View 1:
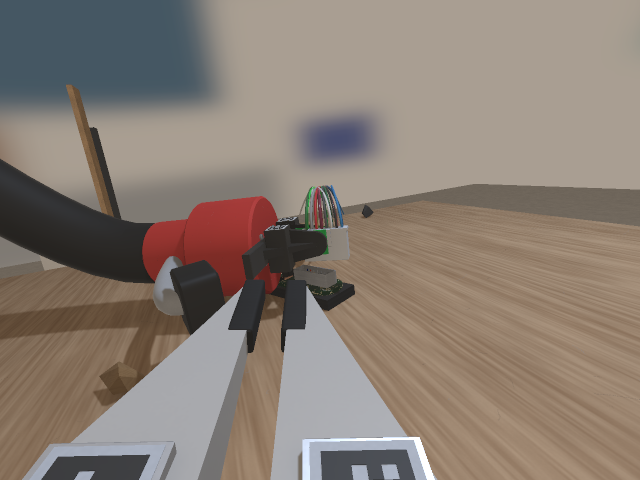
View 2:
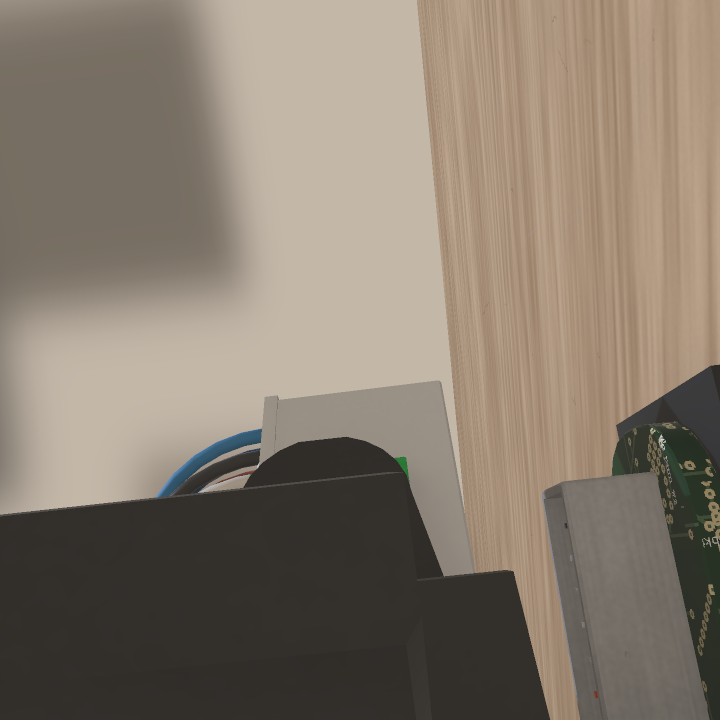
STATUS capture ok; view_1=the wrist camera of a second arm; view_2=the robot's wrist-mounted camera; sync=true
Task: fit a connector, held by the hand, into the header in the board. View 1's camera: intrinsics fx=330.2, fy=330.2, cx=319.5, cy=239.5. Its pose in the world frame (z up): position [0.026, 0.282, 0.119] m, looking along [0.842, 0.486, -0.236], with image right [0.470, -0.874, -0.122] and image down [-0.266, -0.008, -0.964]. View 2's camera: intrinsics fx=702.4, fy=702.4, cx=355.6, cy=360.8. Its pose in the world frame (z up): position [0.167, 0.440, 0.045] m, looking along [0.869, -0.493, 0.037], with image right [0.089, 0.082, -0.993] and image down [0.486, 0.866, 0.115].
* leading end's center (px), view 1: (327, 258)
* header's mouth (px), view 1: (313, 269)
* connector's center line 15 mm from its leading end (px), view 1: (325, 241)
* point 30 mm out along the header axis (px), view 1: (309, 237)
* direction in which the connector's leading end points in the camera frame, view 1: [0.10, 0.97, 0.21]
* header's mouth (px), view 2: (577, 644)
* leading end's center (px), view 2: (460, 504)
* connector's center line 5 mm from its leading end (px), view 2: (423, 508)
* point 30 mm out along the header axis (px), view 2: (343, 668)
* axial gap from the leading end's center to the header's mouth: 1.23 cm
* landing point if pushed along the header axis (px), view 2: (552, 494)
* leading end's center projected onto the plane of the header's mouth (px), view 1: (329, 272)

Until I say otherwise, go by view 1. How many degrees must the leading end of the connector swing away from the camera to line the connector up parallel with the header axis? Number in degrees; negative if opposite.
1

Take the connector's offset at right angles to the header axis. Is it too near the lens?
Yes

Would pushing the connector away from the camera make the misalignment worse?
No

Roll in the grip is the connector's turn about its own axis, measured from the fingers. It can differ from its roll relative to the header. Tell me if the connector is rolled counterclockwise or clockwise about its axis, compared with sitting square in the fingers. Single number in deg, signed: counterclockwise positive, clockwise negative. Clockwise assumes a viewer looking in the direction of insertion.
-2

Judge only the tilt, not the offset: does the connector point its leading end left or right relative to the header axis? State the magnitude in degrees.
1 degree left

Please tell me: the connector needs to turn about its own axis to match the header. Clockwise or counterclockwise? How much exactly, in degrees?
31 degrees clockwise

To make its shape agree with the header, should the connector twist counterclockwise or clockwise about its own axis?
clockwise
